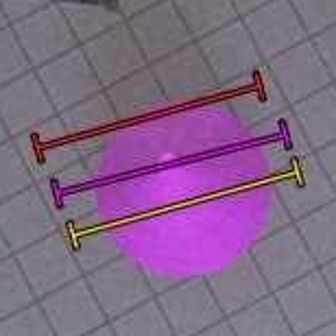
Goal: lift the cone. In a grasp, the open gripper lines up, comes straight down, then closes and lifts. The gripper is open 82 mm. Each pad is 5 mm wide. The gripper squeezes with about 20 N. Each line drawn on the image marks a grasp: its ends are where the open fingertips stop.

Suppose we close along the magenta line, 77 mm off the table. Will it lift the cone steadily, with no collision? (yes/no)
yes
